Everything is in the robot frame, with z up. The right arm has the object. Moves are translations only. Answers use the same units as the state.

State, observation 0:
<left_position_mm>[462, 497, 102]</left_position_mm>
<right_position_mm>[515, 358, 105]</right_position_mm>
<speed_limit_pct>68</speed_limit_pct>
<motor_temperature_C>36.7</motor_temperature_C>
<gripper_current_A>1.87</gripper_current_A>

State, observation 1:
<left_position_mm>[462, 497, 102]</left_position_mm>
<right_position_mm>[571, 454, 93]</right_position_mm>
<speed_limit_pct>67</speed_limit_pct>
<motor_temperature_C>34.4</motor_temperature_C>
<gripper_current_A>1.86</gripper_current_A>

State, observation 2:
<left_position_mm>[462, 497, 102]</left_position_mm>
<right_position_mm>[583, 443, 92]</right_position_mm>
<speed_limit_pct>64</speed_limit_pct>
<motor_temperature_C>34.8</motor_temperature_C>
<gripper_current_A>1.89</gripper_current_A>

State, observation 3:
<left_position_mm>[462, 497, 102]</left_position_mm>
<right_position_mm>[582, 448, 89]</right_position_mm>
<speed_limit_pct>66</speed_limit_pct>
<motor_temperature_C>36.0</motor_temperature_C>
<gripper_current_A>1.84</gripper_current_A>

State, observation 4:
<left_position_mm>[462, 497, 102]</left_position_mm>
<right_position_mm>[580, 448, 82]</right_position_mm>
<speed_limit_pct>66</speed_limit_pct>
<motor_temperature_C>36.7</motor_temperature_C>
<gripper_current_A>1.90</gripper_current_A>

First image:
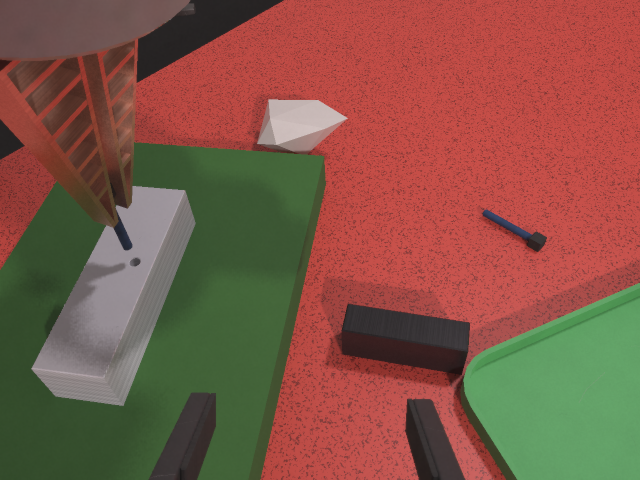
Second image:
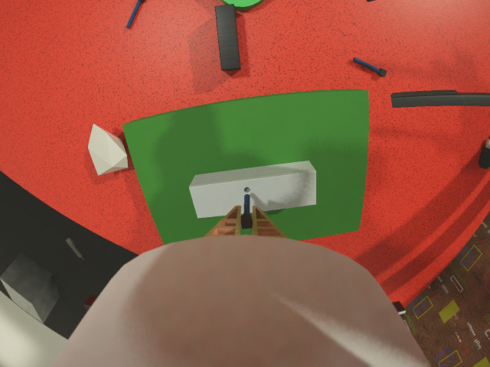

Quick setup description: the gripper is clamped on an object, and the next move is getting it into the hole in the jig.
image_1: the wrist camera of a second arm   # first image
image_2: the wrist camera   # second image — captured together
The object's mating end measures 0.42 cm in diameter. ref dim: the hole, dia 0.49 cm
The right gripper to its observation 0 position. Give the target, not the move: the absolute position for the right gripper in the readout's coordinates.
[515, 358, 105]

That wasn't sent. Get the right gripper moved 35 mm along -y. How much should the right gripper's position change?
[0, -35, 0]

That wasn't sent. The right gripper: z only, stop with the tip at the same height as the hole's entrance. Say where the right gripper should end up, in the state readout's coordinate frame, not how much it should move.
[580, 448, 72]

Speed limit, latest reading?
66%
